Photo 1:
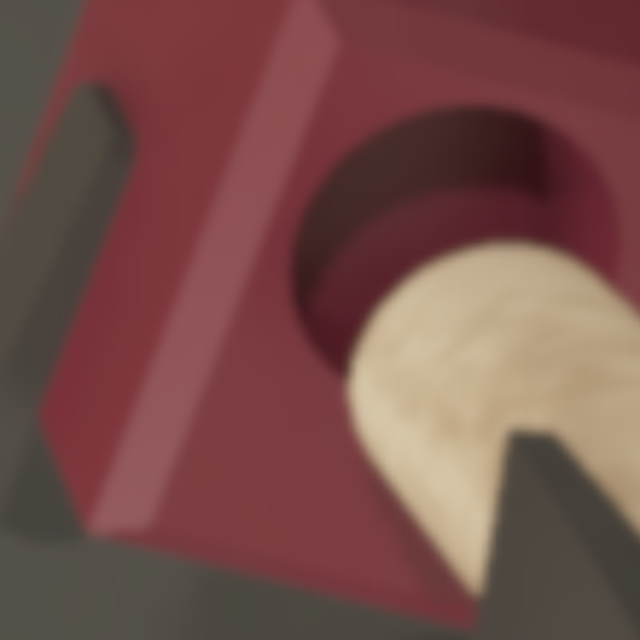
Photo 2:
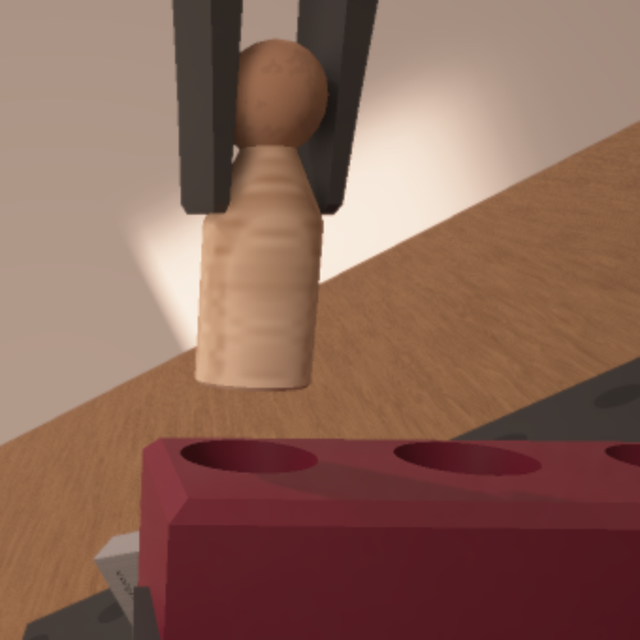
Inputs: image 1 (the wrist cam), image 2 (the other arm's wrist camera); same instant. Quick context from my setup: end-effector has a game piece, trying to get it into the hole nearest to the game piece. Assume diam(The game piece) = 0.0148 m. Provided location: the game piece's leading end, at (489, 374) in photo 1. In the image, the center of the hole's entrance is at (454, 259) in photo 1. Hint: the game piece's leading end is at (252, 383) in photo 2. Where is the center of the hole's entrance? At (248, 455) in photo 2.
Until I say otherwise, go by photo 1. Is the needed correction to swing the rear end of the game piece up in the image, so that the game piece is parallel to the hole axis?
No

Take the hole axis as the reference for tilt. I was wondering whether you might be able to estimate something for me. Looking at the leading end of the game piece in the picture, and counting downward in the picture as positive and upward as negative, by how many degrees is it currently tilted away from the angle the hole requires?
+2°

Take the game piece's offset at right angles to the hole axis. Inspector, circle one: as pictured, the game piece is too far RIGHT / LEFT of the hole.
Left

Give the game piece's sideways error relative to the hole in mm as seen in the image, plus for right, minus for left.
-1.3 mm

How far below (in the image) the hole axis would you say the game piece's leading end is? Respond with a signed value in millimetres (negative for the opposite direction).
2.3
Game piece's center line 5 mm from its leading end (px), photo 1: (525, 414)
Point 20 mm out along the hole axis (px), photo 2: (258, 306)
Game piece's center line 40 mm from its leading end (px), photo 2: (274, 51)
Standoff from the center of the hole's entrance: 10.2 mm
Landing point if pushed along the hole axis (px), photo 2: (247, 459)
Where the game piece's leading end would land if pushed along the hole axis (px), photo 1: (427, 296)

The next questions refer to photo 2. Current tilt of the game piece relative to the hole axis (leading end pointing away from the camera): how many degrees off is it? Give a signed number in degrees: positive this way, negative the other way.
-2
